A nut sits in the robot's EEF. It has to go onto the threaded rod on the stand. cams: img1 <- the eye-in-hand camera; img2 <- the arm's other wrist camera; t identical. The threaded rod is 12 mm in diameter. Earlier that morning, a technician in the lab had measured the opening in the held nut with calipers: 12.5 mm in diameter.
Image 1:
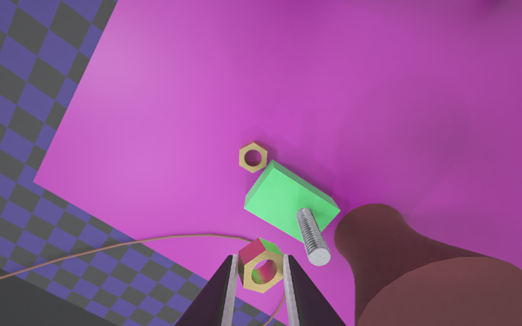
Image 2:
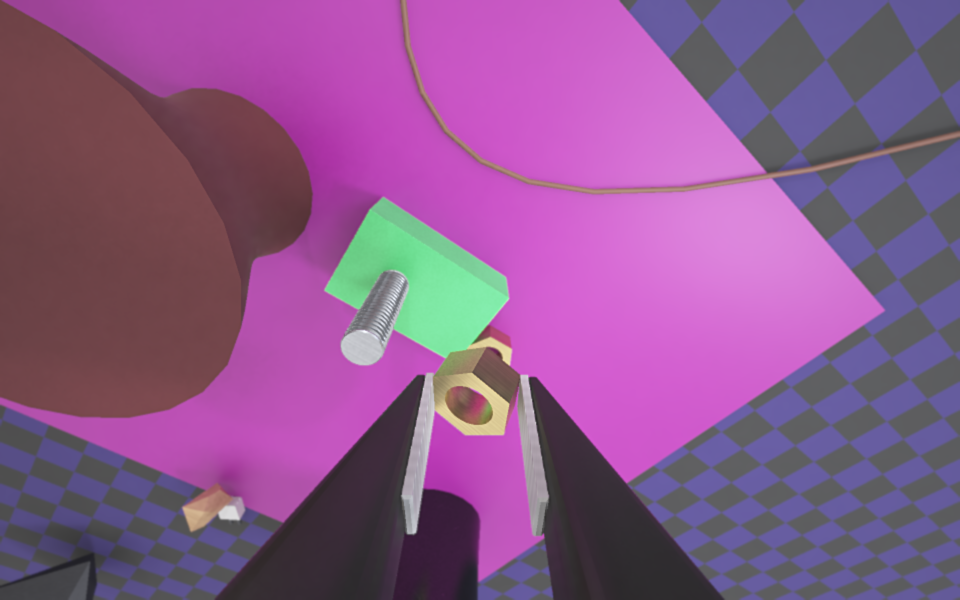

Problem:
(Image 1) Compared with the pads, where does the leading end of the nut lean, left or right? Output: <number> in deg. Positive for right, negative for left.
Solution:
-21
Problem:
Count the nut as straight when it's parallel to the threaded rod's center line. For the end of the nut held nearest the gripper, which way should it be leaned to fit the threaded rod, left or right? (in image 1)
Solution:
left
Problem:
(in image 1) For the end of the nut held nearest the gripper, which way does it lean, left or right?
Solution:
right
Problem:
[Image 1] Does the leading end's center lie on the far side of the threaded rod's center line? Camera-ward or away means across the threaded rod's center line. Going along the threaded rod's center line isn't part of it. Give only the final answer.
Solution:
No
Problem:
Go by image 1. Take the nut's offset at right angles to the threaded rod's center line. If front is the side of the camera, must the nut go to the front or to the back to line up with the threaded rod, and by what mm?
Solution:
To the back, 11 mm.
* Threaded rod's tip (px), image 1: [319, 257]
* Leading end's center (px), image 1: [256, 257]
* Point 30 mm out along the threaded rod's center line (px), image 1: [341, 316]
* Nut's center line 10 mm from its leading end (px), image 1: [264, 271]
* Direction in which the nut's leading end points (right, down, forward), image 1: [-0.35, -0.21, 0.91]
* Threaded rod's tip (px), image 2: [361, 348]
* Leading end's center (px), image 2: [483, 378]
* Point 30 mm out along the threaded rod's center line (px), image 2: [318, 437]
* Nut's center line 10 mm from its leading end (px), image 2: [468, 405]
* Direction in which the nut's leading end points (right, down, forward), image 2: [0.36, -0.49, 0.80]
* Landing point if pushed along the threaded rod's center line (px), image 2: [483, 365]
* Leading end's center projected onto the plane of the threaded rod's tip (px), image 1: [257, 249]
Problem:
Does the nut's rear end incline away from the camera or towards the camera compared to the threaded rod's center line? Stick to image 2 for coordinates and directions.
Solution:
Away
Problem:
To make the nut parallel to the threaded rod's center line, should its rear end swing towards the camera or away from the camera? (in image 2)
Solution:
Towards
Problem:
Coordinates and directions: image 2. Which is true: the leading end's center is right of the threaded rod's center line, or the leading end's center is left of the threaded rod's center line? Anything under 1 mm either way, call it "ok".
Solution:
Right
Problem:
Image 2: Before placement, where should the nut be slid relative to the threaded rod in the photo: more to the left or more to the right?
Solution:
It should be slid more to the left.
